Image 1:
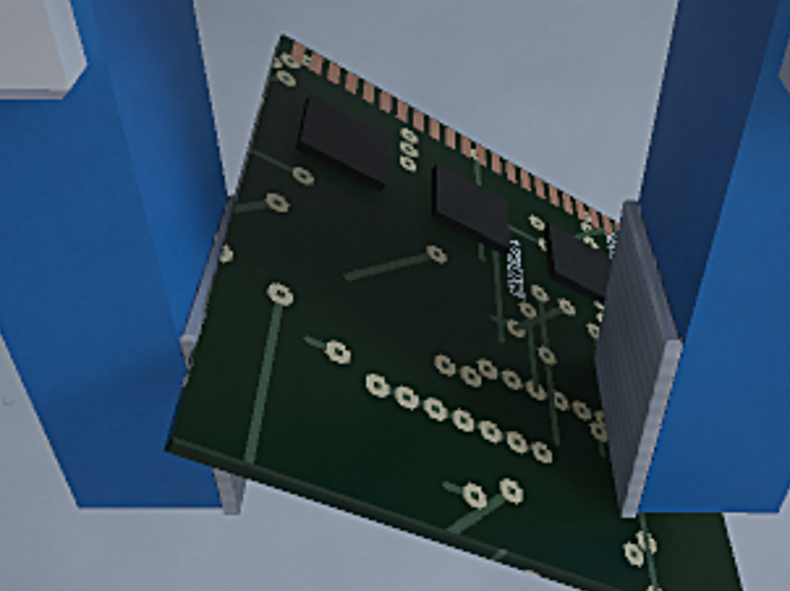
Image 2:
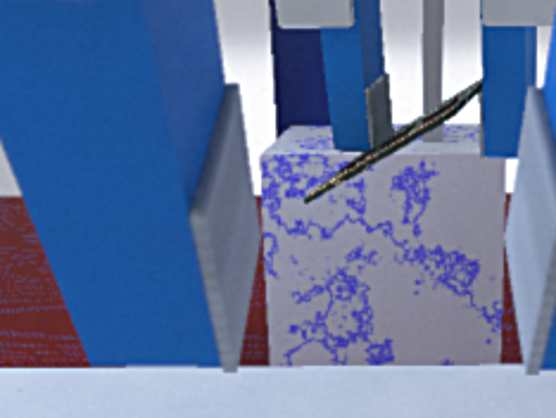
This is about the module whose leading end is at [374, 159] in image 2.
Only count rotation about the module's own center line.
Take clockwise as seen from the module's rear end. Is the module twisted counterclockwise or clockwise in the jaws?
clockwise

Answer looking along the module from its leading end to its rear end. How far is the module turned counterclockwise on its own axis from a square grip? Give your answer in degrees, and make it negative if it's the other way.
31

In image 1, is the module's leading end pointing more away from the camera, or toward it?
away
